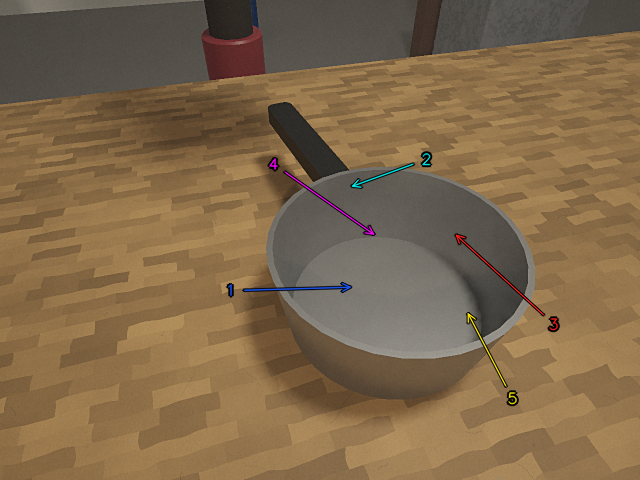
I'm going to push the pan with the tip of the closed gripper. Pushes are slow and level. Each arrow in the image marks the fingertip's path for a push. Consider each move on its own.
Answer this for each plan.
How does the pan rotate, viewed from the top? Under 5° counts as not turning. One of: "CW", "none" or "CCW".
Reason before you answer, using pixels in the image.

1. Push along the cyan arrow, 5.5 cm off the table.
Center of mass: (382, 275)
Path: (413, 164) to (352, 186)
Looking along the push, its line passes 5.4 cm right of the center of mass.
Pushing on the right turns it counterclockwise.
Answer: CCW

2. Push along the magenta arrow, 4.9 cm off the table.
Center of mass: (382, 275)
Path: (285, 172) to (373, 234)
Looking along the push, its line passes 0.1 cm left of the center of mass.
That leaves almost no lever to turn it.
Answer: none

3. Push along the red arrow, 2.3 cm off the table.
Center of mass: (382, 275)
Path: (543, 314) to (456, 235)
Looking along the push, its line passes 6.8 cm right of the center of mass.
Pushing on the right turns it counterclockwise.
Answer: CCW

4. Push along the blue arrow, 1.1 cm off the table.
Center of mass: (382, 275)
Path: (244, 290) to (350, 287)
Looking along the push, its line passes 0.1 cm left of the center of mass.
That leaves almost no lever to turn it.
Answer: none
